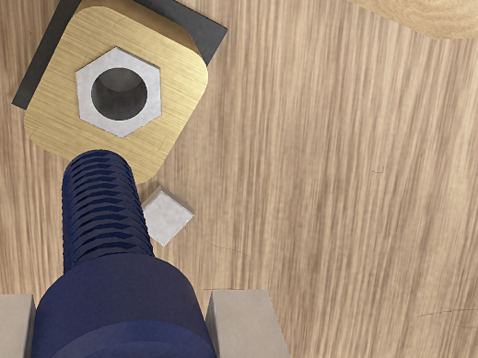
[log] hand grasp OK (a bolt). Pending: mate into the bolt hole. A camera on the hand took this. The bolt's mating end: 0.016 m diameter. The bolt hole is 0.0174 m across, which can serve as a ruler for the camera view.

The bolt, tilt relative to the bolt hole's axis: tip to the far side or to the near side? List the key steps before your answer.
If it were straight, the bolt would be seen about 28° from end-on
It's seen about 31° from end-on
Its tail end leans 31 - 28 = 3° to the far side, so its tip points to the near side
Final answer: near side
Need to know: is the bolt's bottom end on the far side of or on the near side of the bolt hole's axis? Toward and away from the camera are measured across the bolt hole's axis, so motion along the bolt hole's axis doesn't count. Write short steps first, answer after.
Tip at [97, 179], bolt hole at [119, 94]
Gap along the axis ≈ 47.9 mm
Pushed straight in, it lands at [106, 105]
Its miss has a component of 12.3 px to the far side
Scale that way ≈ 3.04 px/mm
Offset = 12.3 / 3.04 = 4.0 mm
Final answer: far side
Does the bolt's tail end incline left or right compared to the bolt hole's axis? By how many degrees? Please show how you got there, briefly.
Tip at [97, 179]
30 mm back along its center line: [110, 270]
If it were straight, that would be at [86, 263]
The difference has a component of 24.2 px right
At about 5.93 px/mm, that's 24.2 / 5.93 = 4.1 mm
Its tail end leans asin(4.1 / 30) = 8° that way, so its tip points left
Final answer: 8° right
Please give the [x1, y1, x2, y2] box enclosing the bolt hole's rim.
[91, 67, 147, 120]
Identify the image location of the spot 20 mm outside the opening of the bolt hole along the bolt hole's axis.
[117, 118]
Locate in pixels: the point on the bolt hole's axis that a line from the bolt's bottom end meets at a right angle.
[114, 164]
